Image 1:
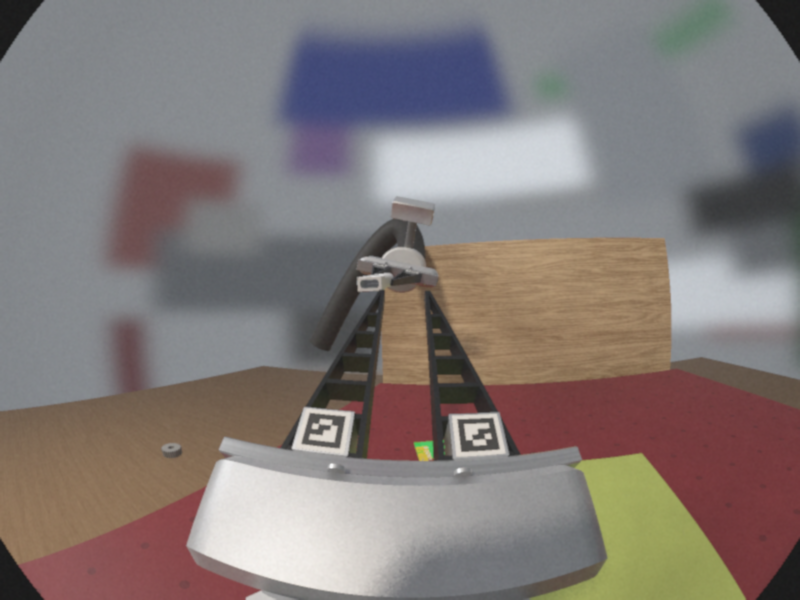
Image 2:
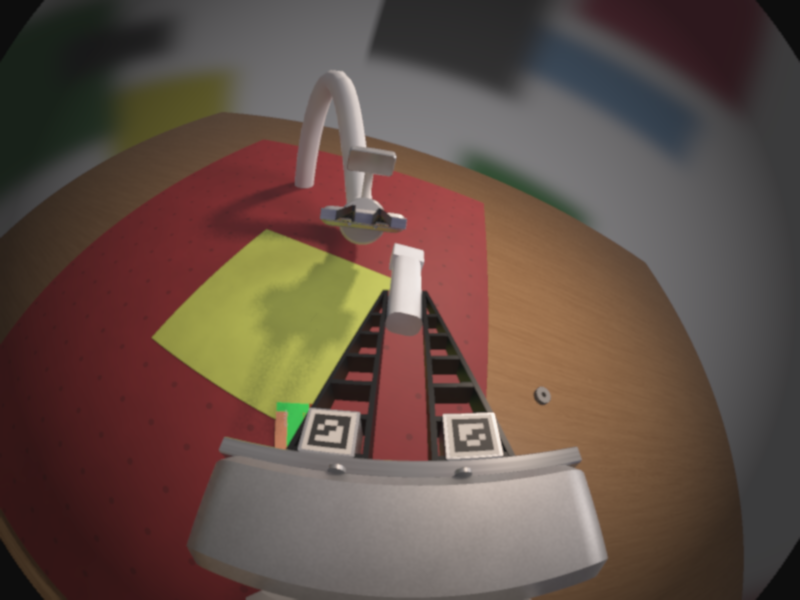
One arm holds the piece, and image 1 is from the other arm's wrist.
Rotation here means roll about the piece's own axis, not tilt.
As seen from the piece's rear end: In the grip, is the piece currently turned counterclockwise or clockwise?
Clockwise
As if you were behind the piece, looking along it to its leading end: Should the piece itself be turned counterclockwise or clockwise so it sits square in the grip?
Counterclockwise
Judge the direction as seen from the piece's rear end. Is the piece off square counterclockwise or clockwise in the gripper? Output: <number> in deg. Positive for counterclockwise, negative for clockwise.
-14.6
